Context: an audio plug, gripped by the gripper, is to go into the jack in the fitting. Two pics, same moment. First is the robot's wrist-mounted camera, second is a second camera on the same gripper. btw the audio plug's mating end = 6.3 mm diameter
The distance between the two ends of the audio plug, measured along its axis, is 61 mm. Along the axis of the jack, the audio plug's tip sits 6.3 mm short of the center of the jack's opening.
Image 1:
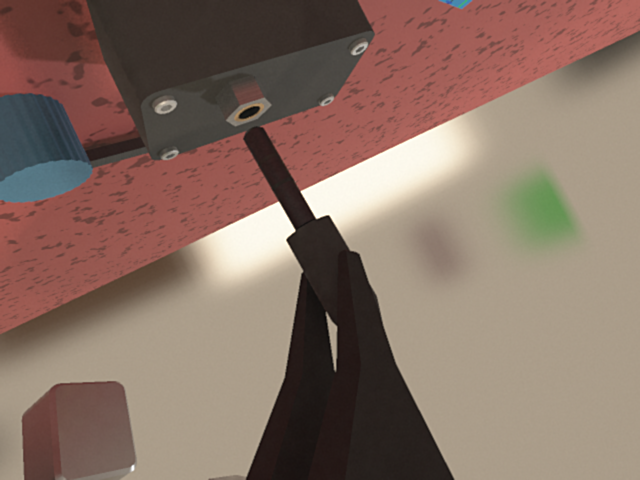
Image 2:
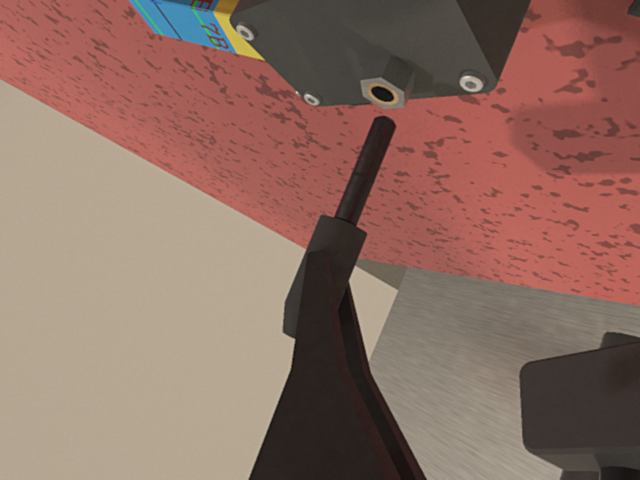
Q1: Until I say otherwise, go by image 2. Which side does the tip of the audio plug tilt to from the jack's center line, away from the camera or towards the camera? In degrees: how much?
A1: Towards, 5°
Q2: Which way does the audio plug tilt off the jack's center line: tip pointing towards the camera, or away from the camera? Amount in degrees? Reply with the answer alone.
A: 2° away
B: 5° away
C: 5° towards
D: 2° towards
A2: C
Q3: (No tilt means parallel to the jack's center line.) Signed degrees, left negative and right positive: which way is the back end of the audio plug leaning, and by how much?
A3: +2°
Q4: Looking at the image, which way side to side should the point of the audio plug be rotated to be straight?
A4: Right
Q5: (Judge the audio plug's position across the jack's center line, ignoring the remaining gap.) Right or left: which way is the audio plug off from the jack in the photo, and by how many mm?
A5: Right, 3.7 mm
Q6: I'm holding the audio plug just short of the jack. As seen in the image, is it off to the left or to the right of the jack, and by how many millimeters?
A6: To the right, 3.7 mm
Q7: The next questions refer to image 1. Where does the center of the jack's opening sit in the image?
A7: [249, 112]
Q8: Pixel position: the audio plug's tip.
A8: [252, 131]
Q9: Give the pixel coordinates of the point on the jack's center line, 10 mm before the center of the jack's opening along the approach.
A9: [265, 144]
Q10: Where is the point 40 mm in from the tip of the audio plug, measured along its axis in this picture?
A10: [327, 261]
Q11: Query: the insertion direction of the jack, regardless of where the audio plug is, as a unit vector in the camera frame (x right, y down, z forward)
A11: [-0.45, -0.89, 0.05]
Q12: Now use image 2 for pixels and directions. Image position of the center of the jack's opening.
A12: [382, 94]
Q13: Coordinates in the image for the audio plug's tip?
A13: [386, 119]
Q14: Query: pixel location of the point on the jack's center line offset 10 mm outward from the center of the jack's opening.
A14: [367, 126]
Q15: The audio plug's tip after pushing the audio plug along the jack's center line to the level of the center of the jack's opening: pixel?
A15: [395, 99]
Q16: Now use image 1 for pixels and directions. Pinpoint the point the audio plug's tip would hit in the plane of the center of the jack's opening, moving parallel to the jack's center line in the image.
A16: [241, 110]
